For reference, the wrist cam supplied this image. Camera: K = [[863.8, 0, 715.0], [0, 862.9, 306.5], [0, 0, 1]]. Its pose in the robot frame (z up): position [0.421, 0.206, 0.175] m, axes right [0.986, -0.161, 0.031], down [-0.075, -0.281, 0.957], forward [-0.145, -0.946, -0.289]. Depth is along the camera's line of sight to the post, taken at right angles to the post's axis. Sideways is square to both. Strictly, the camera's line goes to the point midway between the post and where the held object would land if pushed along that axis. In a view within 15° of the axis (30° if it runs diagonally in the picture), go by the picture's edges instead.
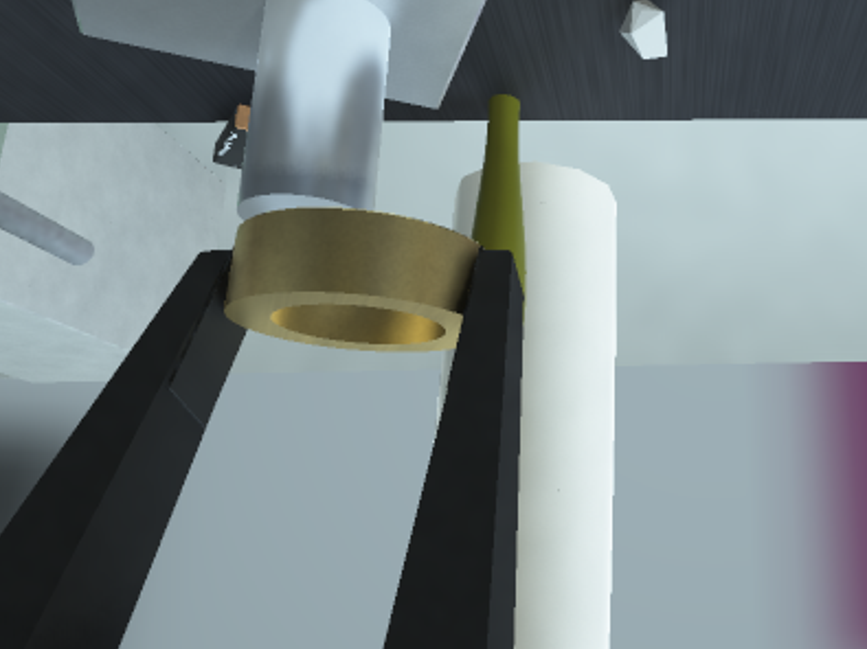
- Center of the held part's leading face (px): (369, 250)
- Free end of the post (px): (306, 219)
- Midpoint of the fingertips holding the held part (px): (369, 268)
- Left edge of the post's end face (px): (236, 211)
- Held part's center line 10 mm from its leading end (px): (363, 304)
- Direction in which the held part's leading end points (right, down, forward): [0.00, -0.96, 0.27]
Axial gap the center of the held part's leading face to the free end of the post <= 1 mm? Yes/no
No
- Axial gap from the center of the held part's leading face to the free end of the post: 1.00 cm
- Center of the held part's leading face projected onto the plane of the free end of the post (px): (374, 199)
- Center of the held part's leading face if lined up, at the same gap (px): (301, 268)
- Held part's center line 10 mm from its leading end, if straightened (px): (364, 304)
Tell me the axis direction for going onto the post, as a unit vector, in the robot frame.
[0.00, 0.00, -1.00]
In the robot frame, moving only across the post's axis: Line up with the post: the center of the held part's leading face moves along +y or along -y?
-y
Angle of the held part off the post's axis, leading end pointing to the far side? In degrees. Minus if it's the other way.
-2
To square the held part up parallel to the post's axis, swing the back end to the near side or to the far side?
Near side
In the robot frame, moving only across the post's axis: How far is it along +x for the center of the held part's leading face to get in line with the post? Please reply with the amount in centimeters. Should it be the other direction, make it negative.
-1.73
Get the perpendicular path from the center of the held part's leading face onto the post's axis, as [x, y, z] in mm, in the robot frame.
[-17.3, -5.7, 0.0]
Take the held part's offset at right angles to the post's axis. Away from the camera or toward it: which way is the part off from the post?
toward
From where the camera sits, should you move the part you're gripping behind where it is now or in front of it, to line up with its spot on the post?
Behind
